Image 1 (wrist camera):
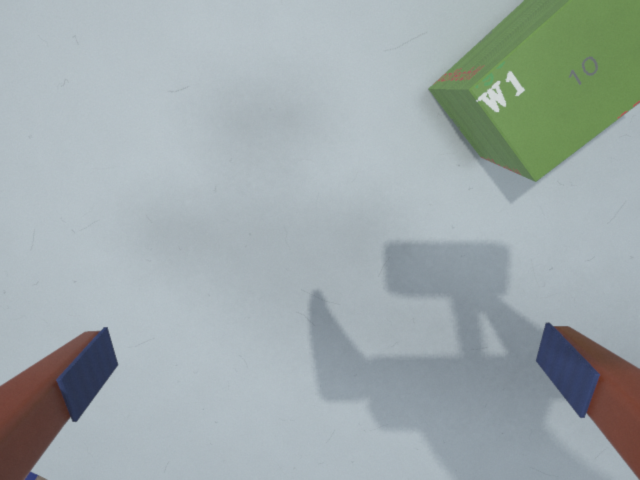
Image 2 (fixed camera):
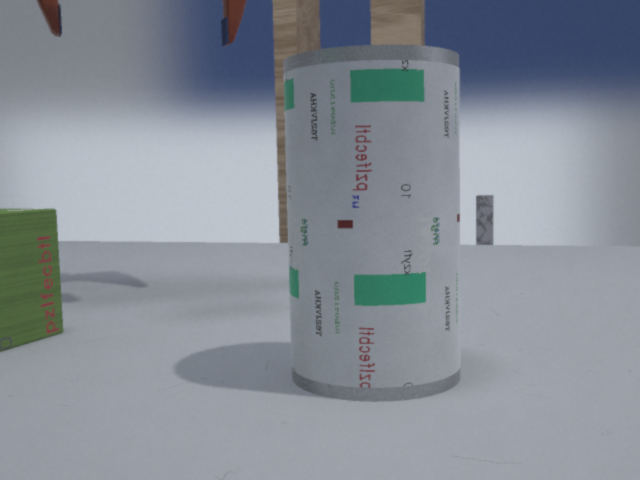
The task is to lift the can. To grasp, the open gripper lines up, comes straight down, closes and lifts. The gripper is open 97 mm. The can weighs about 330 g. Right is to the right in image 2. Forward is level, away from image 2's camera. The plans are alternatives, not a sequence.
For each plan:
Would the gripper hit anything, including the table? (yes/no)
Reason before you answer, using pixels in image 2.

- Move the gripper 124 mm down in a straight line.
Path of the gripper's tip: (146, 40) to (155, 245)
Height above the table: 162 mm to 37 mm
Nothing is in the way.
Answer: no

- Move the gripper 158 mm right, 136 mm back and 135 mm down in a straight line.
Path of the gripper's tip: (146, 40) to (452, 294)
Height above the table: 162 mm to 27 mm
After 194 mm, the body of the gripper hits the can at (388, 52).
Answer: yes
